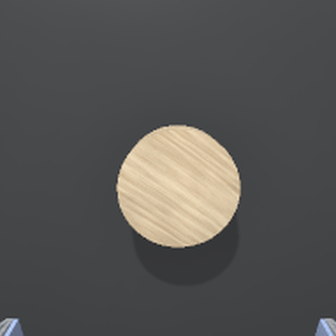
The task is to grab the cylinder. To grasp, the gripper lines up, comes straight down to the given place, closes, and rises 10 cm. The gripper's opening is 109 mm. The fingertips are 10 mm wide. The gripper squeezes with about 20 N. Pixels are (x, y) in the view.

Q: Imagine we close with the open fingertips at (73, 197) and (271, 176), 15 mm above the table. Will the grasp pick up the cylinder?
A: Yes
